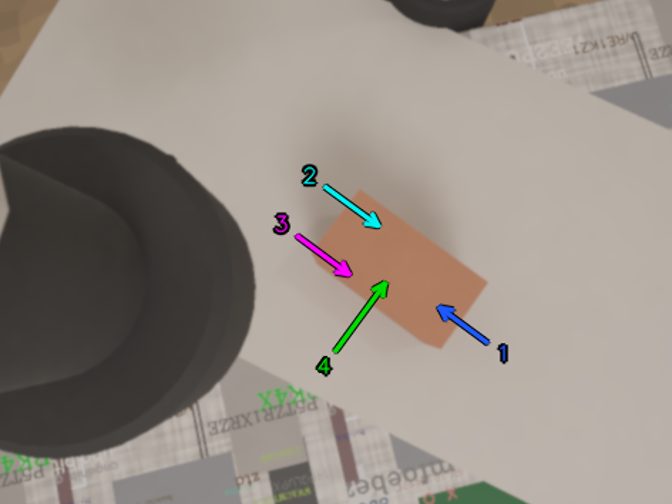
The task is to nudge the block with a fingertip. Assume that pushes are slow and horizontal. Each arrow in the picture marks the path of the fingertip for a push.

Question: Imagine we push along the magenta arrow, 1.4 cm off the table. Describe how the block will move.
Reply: It slides, and turns counterclockwise by about 25° (seen from above).
